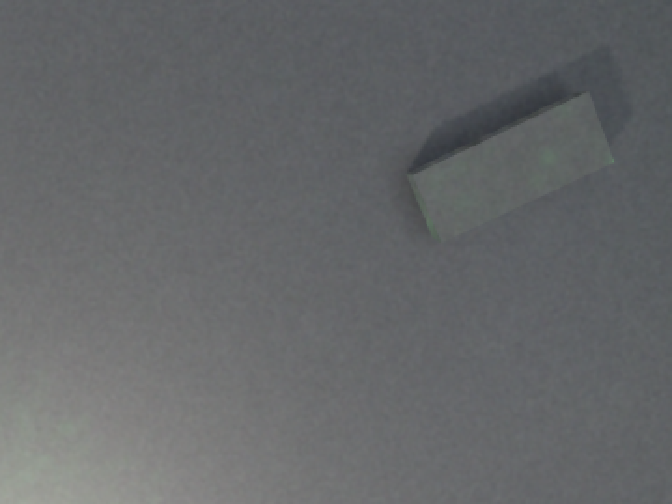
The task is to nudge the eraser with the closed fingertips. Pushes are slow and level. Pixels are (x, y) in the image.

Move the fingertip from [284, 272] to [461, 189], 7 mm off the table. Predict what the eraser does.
It slides along with almost no turn.
